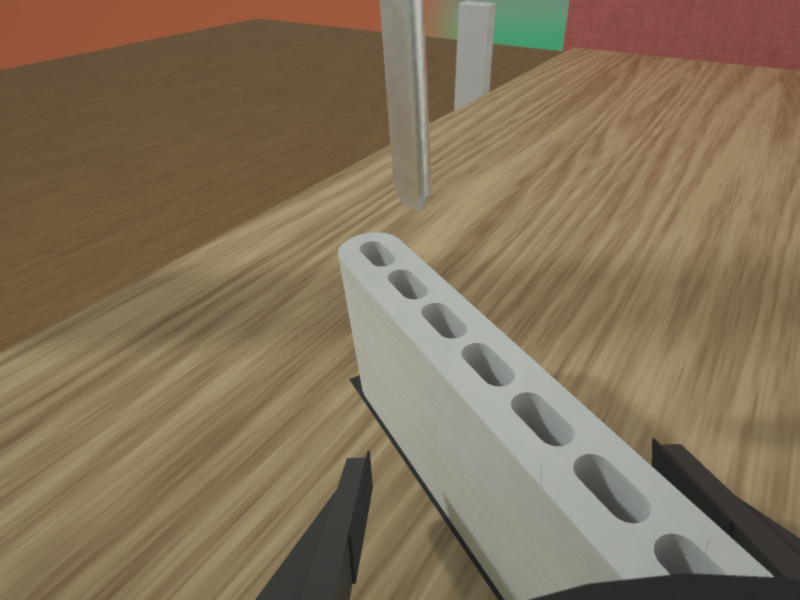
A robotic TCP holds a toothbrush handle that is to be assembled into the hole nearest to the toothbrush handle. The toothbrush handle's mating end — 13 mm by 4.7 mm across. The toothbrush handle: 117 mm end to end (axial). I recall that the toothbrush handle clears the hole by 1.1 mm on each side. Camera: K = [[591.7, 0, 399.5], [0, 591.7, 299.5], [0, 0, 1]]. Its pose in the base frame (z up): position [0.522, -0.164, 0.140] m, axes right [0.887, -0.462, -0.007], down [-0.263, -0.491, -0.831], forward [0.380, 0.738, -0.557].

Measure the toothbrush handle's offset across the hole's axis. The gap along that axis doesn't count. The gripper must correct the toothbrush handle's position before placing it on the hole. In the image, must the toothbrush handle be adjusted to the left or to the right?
To the left
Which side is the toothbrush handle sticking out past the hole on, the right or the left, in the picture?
right
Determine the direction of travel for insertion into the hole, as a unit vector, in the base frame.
[0.09, 0.00, -1.00]
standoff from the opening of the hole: 22.1 mm
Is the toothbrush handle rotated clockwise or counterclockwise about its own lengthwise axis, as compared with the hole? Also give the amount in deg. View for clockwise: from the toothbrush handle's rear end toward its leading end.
5.0° counterclockwise
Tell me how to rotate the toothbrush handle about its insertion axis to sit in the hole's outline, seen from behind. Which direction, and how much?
Clockwise, 5.0 degrees
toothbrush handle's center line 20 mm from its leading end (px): (408, 121)
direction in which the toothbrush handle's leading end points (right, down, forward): [0.07, 0.88, 0.48]
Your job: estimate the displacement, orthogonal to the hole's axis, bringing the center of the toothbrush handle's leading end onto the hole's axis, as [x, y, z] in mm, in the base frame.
[-3.6, 0.1, -0.3]
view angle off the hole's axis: 55.3°
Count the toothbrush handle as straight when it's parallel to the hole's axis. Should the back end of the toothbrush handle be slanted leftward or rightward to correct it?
It should be slanted leftward.
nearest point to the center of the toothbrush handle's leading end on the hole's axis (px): (399, 209)
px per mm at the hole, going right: 3.8
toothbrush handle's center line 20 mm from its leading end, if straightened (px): (406, 125)
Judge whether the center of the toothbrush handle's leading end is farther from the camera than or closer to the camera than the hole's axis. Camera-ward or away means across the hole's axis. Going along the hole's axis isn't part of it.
farther
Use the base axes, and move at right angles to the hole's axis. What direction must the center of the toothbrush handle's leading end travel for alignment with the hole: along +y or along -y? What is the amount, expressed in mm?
0.1 mm +y
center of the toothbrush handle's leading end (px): (413, 205)
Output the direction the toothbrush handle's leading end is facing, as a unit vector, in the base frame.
[0.01, -0.11, -0.99]
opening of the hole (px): (407, 283)
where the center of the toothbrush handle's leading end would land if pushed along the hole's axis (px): (419, 279)
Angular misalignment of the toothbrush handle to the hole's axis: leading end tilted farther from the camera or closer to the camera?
closer
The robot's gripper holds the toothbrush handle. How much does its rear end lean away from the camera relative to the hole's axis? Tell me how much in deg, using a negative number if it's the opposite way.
7.7
